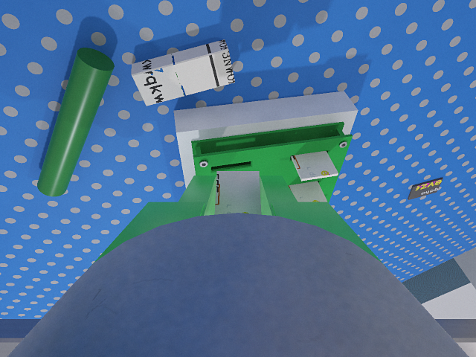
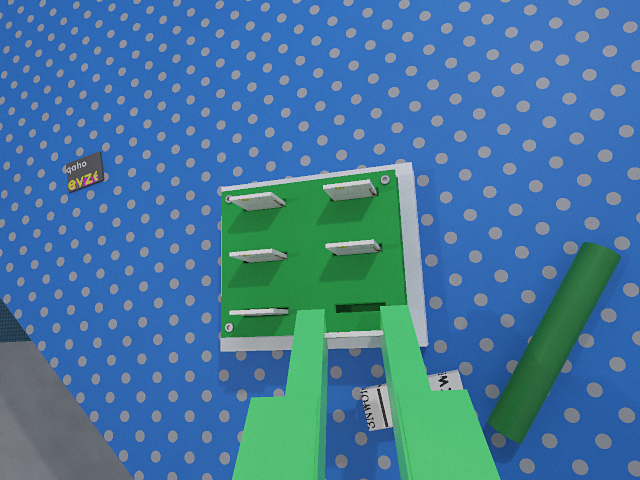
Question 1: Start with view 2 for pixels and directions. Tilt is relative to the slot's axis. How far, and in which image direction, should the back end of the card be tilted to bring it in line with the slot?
11° to the left

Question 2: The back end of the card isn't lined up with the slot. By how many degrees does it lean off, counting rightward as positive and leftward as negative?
+11°

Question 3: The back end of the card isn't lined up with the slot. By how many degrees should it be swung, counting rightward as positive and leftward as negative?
-11°

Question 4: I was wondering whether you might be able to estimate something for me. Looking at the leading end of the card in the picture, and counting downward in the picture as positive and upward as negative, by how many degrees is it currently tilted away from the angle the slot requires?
+3°

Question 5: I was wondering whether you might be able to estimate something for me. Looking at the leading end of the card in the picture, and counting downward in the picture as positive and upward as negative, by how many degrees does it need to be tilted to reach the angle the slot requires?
-3°

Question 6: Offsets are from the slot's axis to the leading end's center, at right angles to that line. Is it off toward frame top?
No

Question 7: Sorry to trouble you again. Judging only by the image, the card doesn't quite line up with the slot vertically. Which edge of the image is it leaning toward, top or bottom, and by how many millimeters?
Bottom, 13.2 mm

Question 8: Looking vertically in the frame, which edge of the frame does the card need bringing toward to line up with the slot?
The top edge
